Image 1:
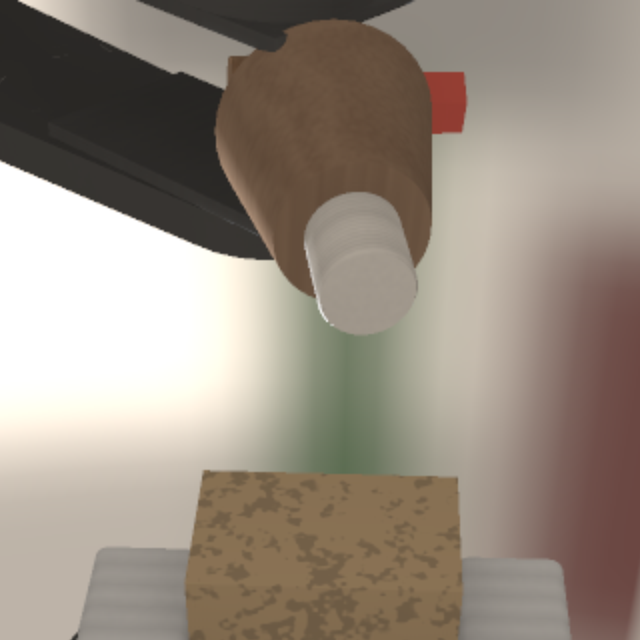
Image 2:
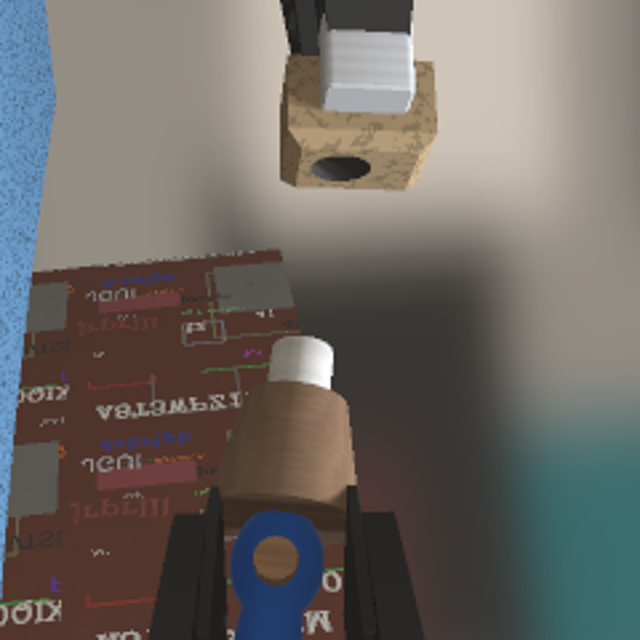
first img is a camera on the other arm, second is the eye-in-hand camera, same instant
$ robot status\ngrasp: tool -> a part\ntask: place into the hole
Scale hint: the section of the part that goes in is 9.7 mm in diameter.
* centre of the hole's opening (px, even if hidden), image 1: [323, 547]
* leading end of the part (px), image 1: [368, 295]
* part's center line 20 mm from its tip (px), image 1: [336, 174]
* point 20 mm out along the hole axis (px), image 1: [331, 412]
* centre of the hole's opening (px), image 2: [340, 168]
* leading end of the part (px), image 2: [303, 349]
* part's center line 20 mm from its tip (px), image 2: [288, 467]
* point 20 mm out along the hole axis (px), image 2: [343, 282]
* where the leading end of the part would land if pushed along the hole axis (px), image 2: [301, 175]
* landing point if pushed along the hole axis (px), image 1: [361, 487]
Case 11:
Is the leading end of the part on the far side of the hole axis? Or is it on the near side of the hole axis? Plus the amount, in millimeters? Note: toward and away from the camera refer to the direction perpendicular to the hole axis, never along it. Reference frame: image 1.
6.3 mm to the near side
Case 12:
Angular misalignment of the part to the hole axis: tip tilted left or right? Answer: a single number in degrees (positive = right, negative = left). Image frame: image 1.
11
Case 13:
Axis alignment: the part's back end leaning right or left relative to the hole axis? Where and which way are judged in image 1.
left
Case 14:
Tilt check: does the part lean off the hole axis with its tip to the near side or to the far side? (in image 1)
far side
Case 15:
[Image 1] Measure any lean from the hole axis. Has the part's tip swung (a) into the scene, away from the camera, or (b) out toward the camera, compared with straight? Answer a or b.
a
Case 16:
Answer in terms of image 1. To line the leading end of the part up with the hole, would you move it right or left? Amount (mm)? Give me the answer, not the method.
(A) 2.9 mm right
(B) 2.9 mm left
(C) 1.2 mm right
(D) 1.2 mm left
B
